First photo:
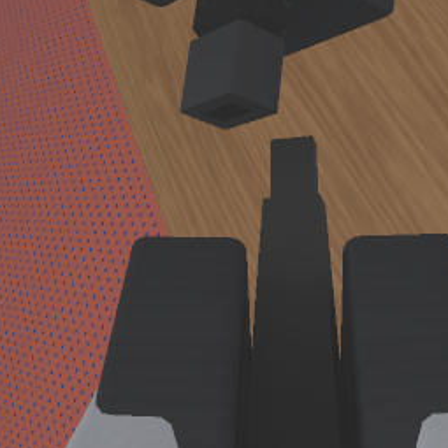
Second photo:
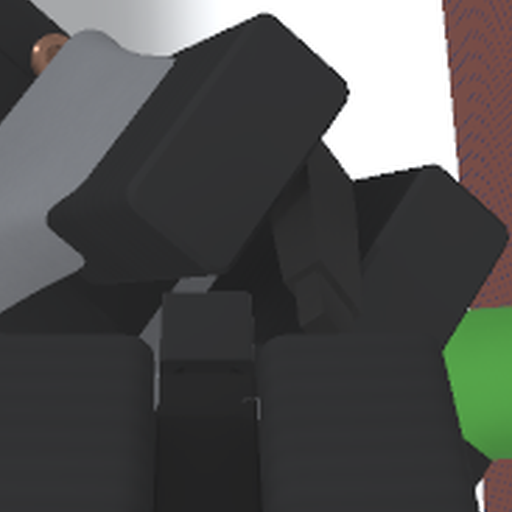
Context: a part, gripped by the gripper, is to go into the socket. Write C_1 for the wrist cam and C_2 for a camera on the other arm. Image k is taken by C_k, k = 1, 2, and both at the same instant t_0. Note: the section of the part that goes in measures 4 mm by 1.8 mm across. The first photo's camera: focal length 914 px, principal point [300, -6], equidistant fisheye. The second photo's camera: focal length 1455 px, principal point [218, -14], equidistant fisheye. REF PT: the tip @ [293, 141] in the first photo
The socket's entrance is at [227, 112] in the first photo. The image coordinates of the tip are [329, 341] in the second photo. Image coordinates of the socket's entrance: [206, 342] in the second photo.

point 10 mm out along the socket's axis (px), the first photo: [214, 221]
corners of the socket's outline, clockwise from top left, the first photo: [201, 113], [233, 102], [254, 111], [222, 121]
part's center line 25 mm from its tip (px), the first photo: [296, 412]
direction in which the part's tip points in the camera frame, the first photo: [-0.01, -0.83, 0.56]
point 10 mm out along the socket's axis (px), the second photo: [206, 256]
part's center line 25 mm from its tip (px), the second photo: [308, 189]
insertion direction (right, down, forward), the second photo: [0.01, 0.37, -0.93]
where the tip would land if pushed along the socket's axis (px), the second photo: [329, 345]
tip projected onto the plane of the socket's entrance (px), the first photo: [294, 137]
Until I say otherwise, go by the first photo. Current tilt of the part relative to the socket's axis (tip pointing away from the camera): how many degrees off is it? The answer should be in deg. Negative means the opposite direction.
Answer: +5
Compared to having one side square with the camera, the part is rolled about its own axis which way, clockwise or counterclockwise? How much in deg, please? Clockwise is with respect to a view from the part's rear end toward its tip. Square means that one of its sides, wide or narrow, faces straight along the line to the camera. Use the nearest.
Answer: counterclockwise, 12 degrees
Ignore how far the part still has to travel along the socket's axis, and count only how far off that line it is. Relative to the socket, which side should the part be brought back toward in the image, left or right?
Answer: Left
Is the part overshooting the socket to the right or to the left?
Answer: right
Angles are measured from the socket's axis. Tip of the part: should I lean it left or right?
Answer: Right.
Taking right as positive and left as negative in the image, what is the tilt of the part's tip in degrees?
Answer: -5°
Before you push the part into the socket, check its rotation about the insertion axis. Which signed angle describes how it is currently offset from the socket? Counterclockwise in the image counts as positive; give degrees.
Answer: -36°
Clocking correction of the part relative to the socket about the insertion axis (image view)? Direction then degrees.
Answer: CCW 36 deg
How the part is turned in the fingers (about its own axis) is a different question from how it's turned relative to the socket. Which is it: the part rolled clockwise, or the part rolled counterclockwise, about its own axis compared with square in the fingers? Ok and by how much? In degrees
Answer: counterclockwise, 12 degrees
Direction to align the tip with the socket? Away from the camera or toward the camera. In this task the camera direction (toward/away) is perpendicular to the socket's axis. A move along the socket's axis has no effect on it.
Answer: toward
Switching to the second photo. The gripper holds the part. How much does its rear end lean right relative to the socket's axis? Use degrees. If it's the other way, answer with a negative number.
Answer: 0
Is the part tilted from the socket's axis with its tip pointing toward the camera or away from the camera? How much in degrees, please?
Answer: toward, 7 degrees
